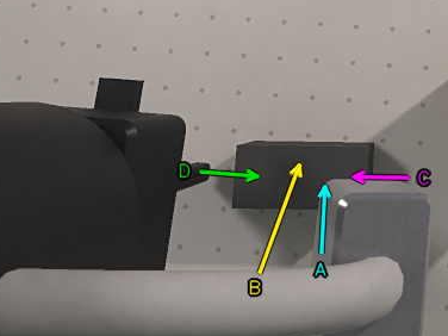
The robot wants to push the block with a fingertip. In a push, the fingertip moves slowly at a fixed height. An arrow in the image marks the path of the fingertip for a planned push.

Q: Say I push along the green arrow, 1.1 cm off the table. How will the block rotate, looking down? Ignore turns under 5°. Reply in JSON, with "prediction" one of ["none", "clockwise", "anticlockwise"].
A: {"prediction": "none"}
